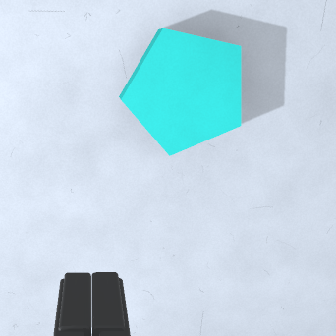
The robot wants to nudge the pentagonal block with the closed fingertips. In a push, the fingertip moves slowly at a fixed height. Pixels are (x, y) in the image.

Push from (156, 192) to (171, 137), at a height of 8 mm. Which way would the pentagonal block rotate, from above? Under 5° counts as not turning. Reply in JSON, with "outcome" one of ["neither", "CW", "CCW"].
{"outcome": "neither"}
